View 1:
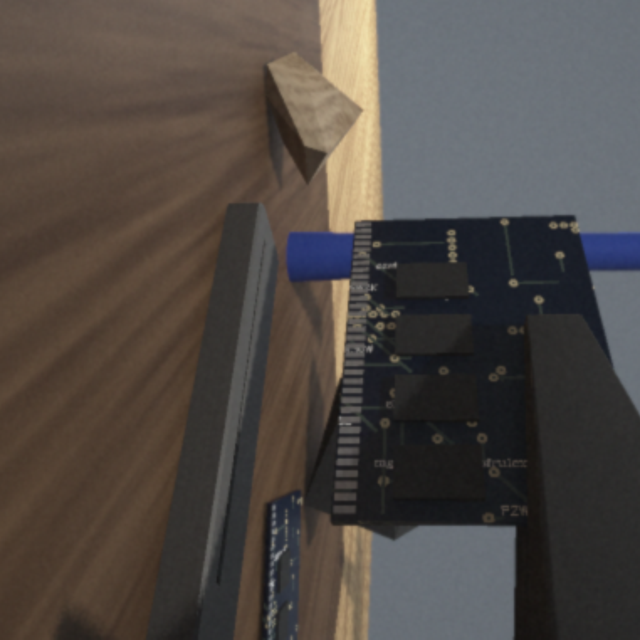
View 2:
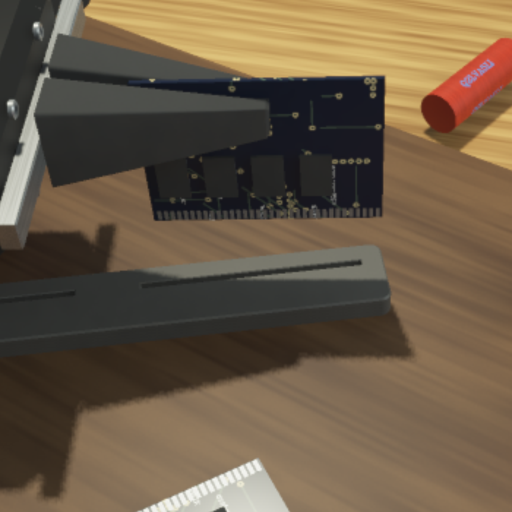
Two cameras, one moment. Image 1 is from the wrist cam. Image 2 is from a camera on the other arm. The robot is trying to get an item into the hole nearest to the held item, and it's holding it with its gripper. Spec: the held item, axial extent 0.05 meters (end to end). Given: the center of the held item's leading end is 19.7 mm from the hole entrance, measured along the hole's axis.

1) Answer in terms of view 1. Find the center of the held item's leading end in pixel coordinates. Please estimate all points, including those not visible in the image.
[344, 345]

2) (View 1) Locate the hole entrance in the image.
[245, 385]

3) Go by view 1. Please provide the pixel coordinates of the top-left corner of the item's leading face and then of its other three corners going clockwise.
[354, 224], [354, 229], [331, 517], [330, 513]

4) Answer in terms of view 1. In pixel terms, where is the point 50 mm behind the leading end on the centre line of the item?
[604, 341]

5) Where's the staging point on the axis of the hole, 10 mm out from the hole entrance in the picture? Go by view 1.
[296, 385]

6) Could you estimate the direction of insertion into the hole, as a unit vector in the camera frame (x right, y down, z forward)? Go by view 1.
[-1.00, 0.02, 0.04]

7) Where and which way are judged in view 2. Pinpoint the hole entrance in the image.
[251, 273]

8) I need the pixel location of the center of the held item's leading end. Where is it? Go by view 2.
[268, 217]

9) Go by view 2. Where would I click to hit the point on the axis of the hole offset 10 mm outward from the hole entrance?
[249, 251]

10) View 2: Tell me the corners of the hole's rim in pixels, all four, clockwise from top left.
[143, 282], [357, 260], [358, 264], [144, 287]

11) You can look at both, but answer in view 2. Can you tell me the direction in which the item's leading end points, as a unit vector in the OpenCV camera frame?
[0.04, 0.70, 0.72]

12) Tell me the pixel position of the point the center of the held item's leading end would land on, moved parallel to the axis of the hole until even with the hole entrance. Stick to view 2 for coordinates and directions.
[271, 262]

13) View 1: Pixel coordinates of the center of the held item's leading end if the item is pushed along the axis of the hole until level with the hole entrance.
[245, 346]

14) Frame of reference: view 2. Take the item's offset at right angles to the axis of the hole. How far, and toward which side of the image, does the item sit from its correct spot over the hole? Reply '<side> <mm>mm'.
right 6.3mm

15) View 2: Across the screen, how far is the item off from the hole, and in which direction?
6.3 mm to the right

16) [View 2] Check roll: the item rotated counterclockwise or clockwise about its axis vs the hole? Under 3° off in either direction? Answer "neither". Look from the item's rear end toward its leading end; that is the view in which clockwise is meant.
Clockwise

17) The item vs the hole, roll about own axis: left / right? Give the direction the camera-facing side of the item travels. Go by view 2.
Left

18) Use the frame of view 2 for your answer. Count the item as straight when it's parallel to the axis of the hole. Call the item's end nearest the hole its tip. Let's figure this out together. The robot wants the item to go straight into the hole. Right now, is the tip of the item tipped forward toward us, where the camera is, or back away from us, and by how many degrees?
Forward toward us, 2 degrees.

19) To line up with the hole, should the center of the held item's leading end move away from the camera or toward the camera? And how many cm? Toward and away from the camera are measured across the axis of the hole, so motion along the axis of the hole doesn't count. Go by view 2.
Toward, 0.42 cm

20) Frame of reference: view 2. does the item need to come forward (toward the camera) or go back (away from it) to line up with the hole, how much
forward, 4.2 mm
